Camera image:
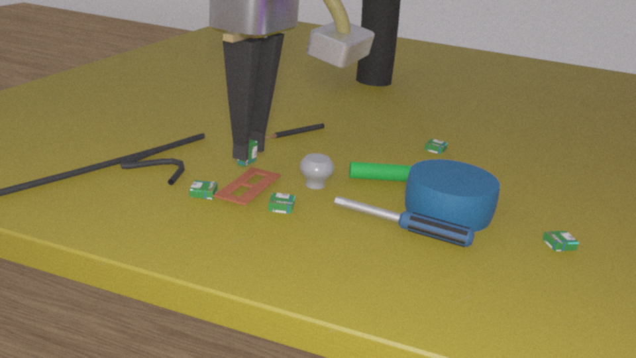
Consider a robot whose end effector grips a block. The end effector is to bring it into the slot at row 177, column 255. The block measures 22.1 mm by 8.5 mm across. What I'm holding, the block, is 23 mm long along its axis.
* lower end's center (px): x=246, y=163
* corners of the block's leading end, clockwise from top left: x=238, y=165, x=249, y=160, x=255, y=161, x=243, y=167
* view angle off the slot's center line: 65 degrees
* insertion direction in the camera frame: [-0.09, 0.91, 0.41]
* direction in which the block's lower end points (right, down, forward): [-0.10, 0.93, 0.36]
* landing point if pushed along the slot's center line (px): x=246, y=170
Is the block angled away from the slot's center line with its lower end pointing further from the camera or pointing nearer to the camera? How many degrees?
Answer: nearer, 3 degrees
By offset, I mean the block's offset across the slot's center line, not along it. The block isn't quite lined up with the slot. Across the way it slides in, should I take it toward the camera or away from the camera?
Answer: toward
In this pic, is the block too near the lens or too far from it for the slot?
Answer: Too far
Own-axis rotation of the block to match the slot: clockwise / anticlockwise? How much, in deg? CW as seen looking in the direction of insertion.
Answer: anticlockwise, 6 degrees
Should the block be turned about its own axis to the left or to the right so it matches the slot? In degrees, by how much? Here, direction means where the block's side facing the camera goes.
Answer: right, 6 degrees
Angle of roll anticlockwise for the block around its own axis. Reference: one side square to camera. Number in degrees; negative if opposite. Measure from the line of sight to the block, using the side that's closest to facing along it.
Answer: -32
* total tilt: 3 degrees
